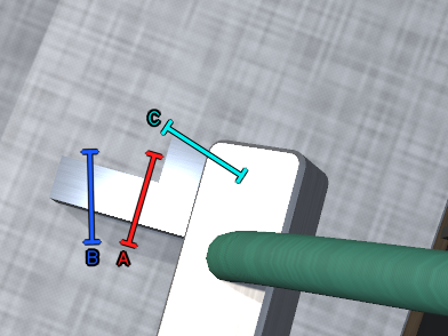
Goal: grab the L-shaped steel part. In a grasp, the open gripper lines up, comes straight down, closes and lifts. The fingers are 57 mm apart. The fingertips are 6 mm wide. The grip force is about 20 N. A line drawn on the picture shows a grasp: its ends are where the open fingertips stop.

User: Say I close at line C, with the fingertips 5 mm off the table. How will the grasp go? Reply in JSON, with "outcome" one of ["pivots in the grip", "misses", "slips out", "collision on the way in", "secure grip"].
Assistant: {"outcome": "slips out"}
